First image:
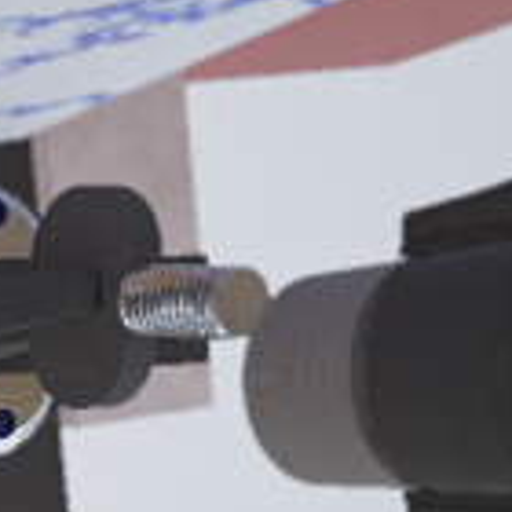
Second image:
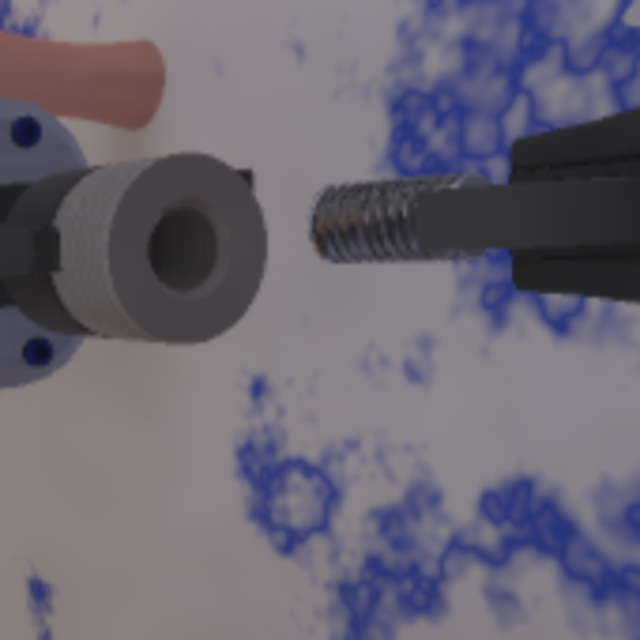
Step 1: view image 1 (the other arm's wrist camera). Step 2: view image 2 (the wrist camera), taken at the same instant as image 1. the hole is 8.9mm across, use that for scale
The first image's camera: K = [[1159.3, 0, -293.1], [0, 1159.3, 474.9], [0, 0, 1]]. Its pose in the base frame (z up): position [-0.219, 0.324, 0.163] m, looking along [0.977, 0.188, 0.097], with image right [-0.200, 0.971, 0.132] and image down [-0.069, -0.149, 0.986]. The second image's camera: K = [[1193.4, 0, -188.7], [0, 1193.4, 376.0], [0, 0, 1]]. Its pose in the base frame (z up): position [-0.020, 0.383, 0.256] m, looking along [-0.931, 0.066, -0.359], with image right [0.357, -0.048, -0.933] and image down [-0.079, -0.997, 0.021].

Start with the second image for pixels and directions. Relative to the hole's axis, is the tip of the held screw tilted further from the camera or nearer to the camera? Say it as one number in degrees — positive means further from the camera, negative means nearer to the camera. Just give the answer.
-8

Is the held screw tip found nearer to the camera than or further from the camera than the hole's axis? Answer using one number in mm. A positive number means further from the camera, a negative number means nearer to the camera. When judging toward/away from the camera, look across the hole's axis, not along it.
8.4

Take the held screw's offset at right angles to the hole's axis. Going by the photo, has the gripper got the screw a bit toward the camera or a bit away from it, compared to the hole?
A bit away from the camera, 8.4 mm.
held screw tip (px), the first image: (243, 303)
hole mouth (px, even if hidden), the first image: (324, 380)
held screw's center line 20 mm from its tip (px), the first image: (113, 298)
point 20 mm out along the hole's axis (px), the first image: (171, 390)
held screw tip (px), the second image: (332, 223)
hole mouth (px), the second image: (189, 249)
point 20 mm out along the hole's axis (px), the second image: (331, 244)
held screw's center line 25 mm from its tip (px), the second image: (597, 209)
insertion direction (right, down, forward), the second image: [-0.34, -0.08, 0.94]
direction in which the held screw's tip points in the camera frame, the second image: [-0.47, -0.07, 0.88]
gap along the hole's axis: 11.1 mm
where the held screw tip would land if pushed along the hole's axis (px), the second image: (255, 227)
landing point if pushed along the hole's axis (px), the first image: (334, 290)
